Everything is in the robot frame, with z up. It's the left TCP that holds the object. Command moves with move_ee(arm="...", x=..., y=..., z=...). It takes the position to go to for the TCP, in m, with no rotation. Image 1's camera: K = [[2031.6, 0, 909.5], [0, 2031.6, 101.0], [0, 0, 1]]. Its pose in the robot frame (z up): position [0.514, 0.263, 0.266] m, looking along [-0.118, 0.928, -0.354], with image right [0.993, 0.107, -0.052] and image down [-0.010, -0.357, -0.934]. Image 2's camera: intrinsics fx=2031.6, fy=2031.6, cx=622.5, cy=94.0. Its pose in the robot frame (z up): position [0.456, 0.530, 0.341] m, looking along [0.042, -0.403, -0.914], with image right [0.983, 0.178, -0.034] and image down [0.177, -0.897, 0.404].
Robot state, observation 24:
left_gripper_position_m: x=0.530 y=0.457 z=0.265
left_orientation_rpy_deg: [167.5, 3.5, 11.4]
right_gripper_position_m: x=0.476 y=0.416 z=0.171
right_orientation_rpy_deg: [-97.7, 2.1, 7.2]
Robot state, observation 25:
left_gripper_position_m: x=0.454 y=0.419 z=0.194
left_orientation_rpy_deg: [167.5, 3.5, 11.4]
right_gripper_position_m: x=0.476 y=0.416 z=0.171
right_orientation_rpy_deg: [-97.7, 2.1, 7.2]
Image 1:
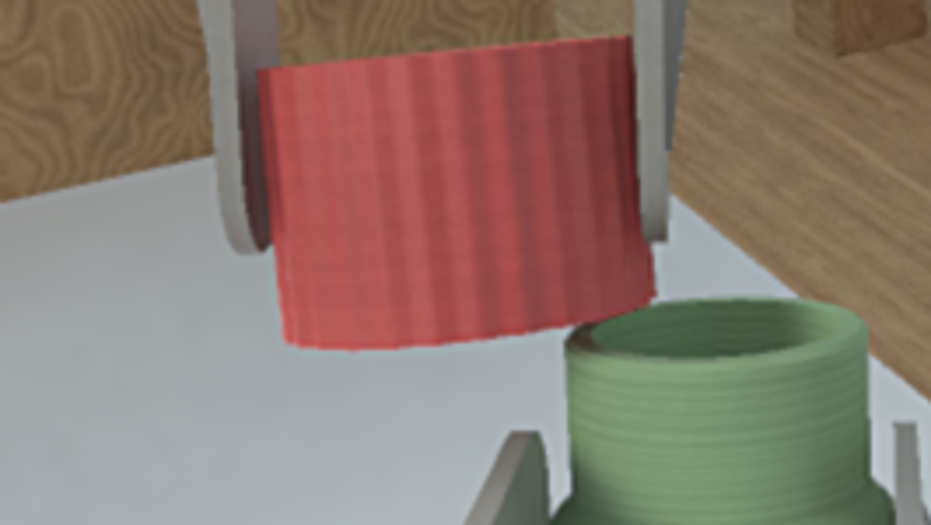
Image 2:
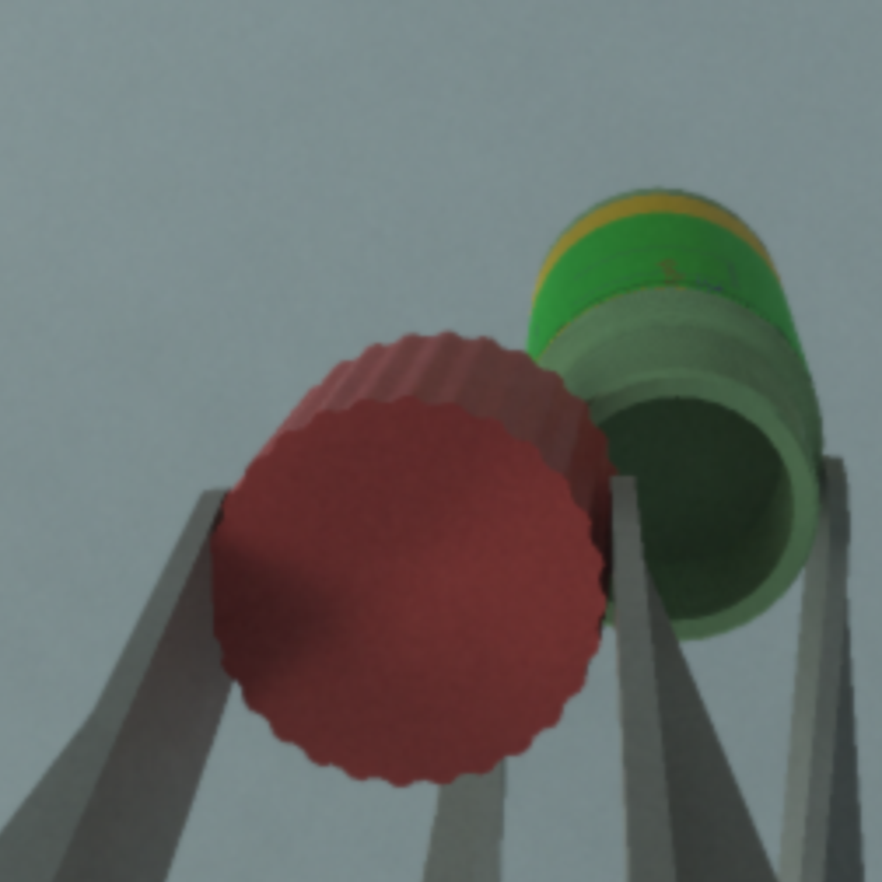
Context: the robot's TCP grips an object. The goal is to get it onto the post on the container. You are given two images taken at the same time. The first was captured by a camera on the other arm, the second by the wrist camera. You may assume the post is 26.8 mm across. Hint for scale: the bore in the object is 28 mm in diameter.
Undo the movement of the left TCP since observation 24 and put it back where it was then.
move_ee(arm="left", x=0.530, y=0.457, z=0.265)
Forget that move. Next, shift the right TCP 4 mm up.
move_ee(arm="right", x=0.476, y=0.416, z=0.175)
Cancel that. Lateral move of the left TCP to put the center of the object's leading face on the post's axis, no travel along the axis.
move_ee(arm="left", x=0.475, y=0.422, z=0.193)
